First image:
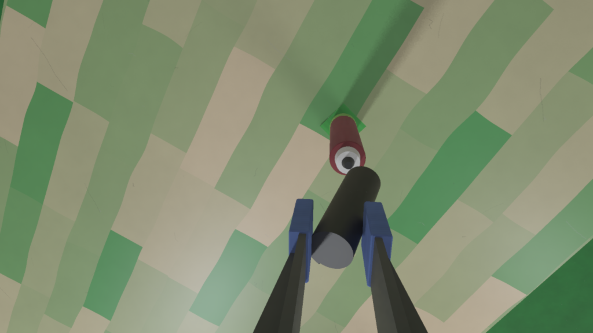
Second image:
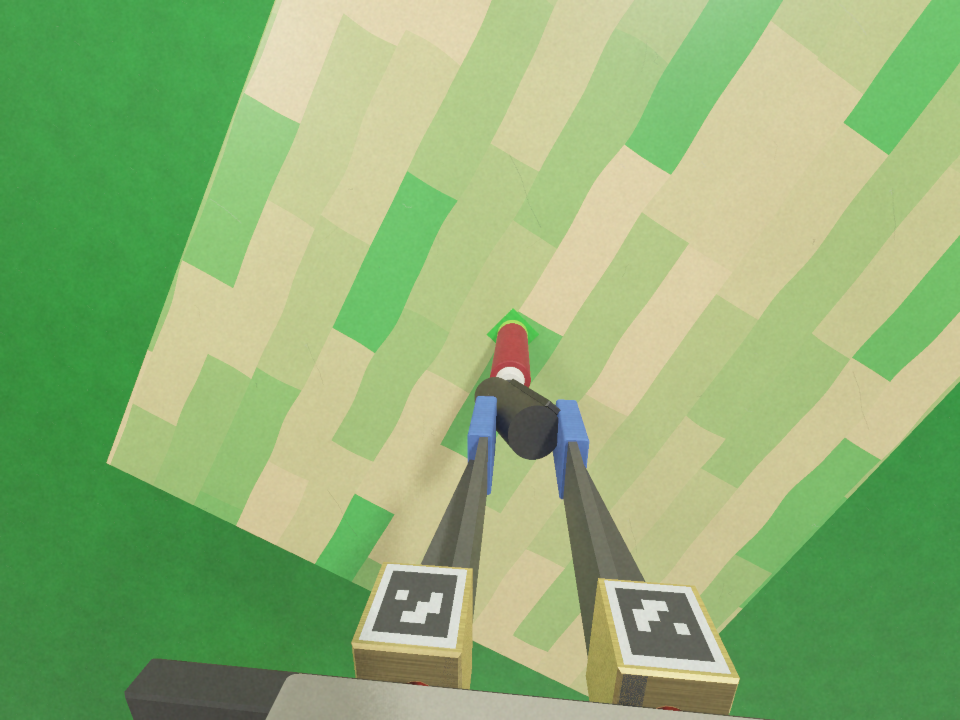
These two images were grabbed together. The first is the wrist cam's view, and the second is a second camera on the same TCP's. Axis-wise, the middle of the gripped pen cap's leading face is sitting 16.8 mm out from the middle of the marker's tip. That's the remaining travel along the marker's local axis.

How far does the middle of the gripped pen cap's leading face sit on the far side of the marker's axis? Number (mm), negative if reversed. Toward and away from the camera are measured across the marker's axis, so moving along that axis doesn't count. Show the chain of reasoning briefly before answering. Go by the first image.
The first image: leading end at (362,181), marker at (348,165)
The second image: leading end at (494,396), marker at (509,390)
Let g be the gap along the axis, d the offset away from the first image's camera, and s the offset to the right in the first image
s ≈ 6.2 mm
In the first image it looks 9.6 mm out along the axis: 0.31 g + 0.95 d - 0.04 s = 9.6
In the second image it looks 3.5 mm out along the axis: 0.38 g - 0.9 d + 0.22 s = 3.5
Solving: g = 17.0 mm, d = 4.8 mm
Answer: 4.8
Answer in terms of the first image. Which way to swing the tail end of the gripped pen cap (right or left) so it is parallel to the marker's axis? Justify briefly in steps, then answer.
Leading end at (362,181)
50 mm back along its center line: (335,239)
If it were straight, that would be at (372,224)
The difference has a component of 39.5 px left
At about 2.41 px/mm, that's 39.5 / 2.41 = 16.4 mm
Its tail end leans asin(16.4 / 50) = 19° that way, so its leading end points right
Answer: right
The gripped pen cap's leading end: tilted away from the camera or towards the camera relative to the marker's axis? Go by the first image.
towards
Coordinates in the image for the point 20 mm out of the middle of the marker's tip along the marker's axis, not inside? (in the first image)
(350,177)
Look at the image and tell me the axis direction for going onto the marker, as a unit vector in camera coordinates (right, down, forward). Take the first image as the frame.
[0.09, -0.32, 0.94]
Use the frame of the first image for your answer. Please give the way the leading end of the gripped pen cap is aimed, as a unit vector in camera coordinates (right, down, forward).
[0.37, -0.46, 0.80]
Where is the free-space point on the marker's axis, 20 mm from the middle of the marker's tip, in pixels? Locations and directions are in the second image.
(508,406)
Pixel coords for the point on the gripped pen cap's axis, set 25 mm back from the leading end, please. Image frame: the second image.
(508,409)
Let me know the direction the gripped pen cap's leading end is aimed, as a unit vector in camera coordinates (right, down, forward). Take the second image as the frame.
[-0.21, -0.13, 0.97]
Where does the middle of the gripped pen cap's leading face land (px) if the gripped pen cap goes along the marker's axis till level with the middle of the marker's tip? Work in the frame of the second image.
(495,383)
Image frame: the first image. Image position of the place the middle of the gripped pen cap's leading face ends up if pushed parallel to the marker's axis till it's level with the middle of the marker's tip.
(360,171)
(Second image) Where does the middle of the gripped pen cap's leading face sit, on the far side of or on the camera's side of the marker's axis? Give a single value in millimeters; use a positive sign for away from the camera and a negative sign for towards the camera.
-2.9
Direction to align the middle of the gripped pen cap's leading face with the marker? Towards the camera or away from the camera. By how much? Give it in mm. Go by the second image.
2.9 mm away
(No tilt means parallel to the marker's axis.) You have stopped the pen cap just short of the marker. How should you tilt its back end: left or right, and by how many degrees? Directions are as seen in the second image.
Left, 16°
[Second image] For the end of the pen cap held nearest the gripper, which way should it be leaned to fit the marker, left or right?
left
